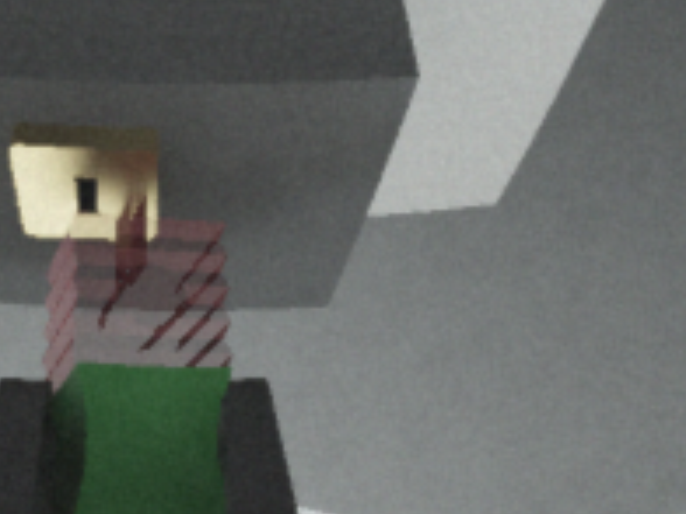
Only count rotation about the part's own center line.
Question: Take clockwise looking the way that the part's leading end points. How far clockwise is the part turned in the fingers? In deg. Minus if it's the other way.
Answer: 12
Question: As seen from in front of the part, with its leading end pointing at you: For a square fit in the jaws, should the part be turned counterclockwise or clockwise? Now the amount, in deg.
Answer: 12° clockwise
